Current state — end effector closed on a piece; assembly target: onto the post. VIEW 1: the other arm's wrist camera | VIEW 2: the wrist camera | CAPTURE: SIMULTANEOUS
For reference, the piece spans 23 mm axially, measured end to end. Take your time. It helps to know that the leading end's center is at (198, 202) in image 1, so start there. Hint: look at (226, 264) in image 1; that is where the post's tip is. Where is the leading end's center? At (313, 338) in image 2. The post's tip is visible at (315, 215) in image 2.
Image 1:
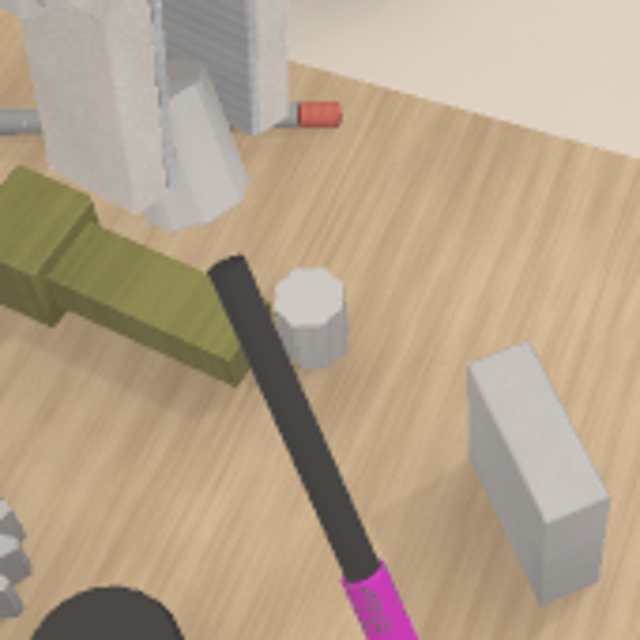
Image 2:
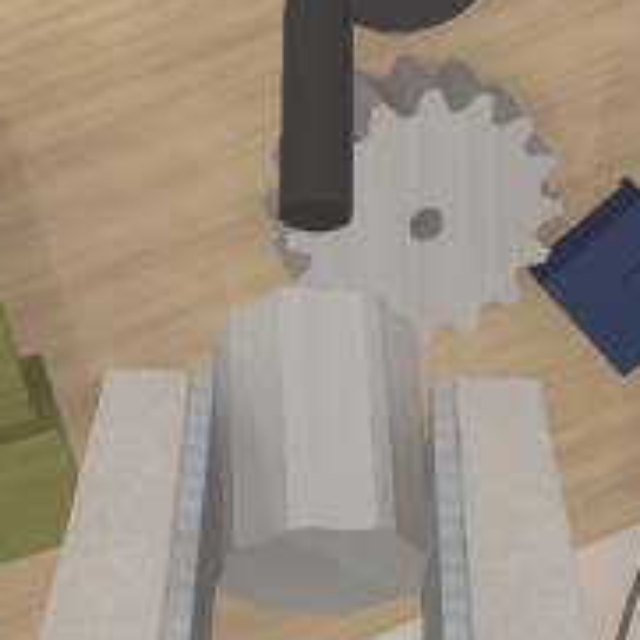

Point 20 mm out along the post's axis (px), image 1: (180, 162)
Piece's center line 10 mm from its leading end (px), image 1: (178, 152)
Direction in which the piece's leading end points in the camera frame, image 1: [0.25, 0.85, 0.46]
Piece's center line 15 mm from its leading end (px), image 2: (320, 487)
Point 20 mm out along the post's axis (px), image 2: (311, 417)
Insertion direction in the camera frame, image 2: [0.01, -0.91, 0.41]
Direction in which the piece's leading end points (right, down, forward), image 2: [-0.05, -0.84, 0.54]
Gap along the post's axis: 12.4 mm
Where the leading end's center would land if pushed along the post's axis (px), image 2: (315, 215)
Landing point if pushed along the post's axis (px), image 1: (226, 264)
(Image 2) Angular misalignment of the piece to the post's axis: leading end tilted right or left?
Left
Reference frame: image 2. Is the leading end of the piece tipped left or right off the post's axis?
Left
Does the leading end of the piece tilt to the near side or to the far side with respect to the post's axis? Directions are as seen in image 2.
Far side
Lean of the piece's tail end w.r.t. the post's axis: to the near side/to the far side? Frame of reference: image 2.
Near side
